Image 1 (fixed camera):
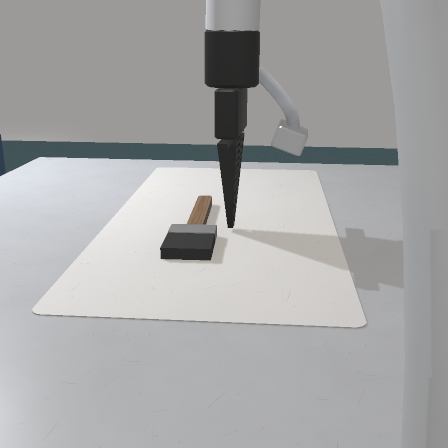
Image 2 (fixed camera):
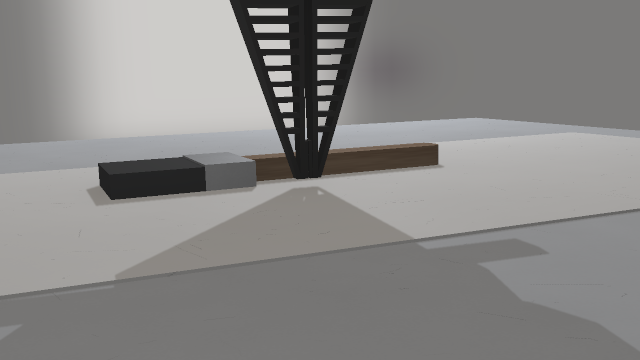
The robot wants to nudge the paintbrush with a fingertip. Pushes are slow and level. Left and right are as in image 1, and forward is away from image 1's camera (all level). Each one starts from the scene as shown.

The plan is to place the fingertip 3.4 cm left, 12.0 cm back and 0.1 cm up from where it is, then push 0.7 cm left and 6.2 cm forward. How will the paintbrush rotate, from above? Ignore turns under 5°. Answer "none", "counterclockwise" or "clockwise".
none

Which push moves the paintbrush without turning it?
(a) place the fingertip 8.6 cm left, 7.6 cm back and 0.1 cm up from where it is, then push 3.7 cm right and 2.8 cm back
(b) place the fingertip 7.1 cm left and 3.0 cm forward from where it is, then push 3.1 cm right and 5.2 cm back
(b)

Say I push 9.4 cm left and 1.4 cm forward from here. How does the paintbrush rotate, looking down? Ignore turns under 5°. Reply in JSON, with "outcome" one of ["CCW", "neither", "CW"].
{"outcome": "CCW"}

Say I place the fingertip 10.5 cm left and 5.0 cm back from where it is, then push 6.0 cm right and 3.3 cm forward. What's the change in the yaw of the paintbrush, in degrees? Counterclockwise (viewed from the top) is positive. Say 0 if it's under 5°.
0

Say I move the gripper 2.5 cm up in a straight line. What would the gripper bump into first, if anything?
Nothing

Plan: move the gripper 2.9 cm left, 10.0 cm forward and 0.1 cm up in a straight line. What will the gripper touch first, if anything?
The paintbrush

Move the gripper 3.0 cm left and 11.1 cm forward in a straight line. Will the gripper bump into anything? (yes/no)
yes
